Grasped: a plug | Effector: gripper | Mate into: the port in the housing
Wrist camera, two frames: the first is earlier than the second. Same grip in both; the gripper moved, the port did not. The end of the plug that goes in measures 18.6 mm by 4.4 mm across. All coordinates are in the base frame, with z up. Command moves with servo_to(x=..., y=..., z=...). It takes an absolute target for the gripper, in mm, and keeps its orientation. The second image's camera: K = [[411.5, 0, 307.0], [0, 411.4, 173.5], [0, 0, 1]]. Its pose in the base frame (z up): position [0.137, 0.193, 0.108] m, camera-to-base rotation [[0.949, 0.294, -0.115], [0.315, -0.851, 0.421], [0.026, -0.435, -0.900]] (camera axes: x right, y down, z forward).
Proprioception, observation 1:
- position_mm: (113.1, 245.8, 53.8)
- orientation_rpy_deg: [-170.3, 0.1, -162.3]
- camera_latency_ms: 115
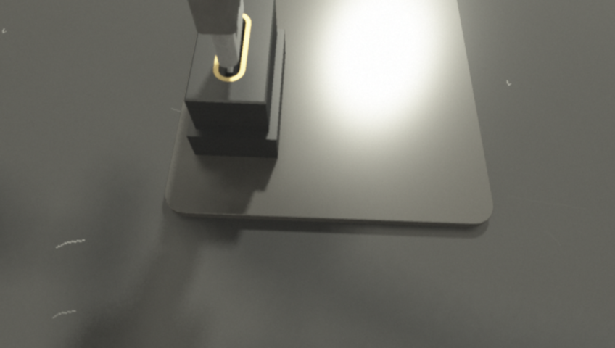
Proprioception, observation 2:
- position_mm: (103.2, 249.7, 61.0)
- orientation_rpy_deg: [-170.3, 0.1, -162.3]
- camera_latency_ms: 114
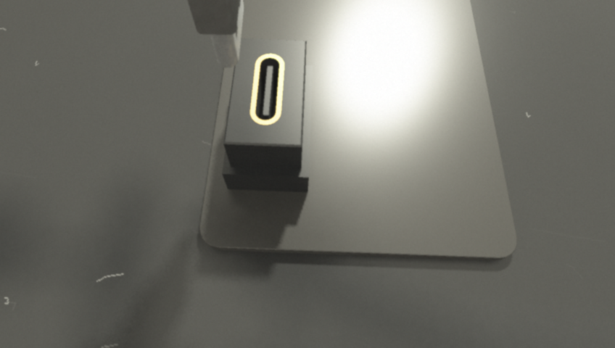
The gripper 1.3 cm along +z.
servo_to(x=103.2, y=249.7, z=74.0)
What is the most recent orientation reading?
[-170.3, 0.1, -162.3]
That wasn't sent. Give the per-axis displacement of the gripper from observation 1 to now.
(-9.9, 3.9, 7.2)
